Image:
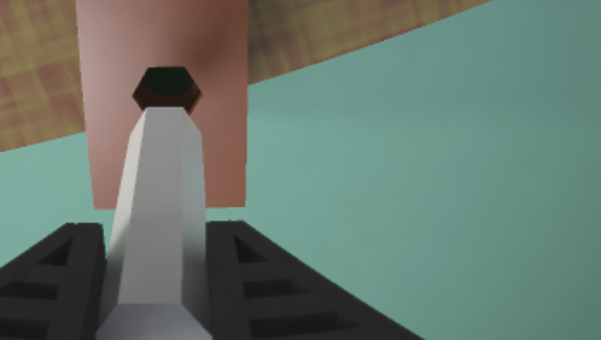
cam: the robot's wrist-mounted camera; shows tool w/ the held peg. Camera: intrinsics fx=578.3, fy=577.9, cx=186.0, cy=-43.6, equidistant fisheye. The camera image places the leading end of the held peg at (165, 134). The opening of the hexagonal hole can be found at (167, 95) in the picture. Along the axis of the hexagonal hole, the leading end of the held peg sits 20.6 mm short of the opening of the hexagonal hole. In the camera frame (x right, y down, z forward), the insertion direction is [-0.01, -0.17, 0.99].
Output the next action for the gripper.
It's lined up and straight, so guide it straight in.
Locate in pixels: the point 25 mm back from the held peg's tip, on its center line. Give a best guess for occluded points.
(161, 202)
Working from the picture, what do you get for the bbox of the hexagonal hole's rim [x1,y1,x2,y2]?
[133, 66, 200, 123]
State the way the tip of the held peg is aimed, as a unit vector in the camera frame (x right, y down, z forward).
[0.00, -0.17, 0.99]
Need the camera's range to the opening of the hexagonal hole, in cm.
13.8 cm
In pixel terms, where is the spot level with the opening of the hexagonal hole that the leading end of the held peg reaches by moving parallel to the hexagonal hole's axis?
(167, 95)
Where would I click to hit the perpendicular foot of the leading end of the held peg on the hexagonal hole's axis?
(165, 134)
